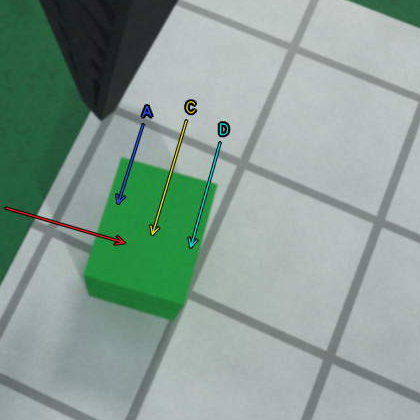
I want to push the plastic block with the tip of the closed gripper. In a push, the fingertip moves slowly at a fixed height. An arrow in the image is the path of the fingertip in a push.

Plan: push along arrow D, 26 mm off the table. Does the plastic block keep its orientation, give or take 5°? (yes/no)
no
